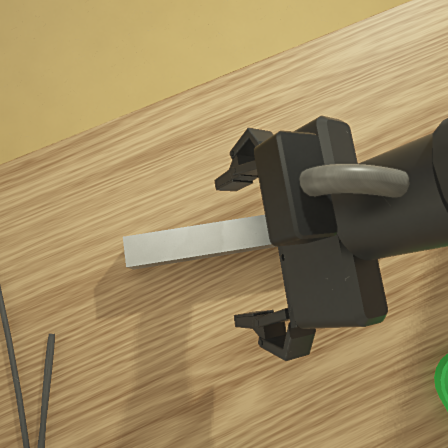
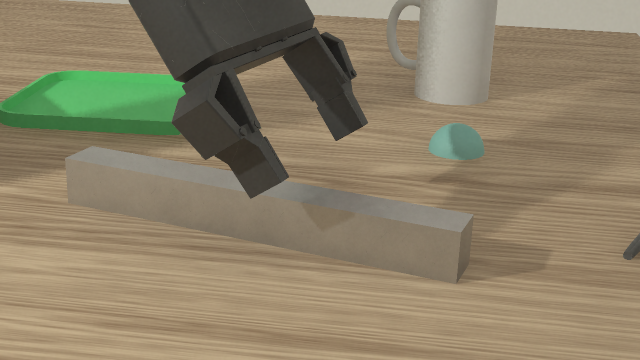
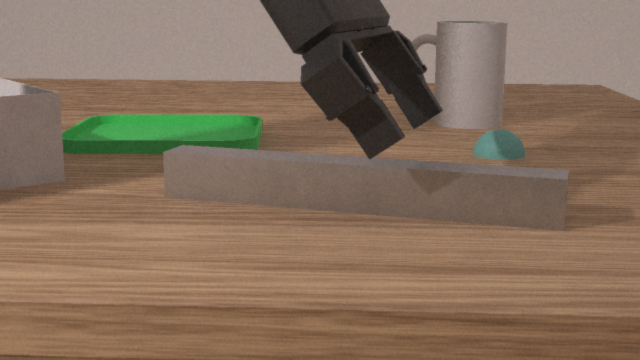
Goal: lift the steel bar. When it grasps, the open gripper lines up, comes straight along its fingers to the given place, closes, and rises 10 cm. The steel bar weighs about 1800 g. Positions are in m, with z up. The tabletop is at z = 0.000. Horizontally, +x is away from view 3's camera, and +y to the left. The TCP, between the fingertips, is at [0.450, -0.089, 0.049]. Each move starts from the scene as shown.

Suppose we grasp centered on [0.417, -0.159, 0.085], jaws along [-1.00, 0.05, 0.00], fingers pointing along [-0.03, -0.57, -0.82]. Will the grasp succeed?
No

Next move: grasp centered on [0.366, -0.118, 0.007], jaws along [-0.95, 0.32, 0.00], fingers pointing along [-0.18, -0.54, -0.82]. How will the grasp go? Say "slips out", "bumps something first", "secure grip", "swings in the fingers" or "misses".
bumps something first

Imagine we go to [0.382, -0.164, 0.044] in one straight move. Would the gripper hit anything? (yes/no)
no

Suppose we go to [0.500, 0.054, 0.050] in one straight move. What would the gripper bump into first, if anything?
Nothing
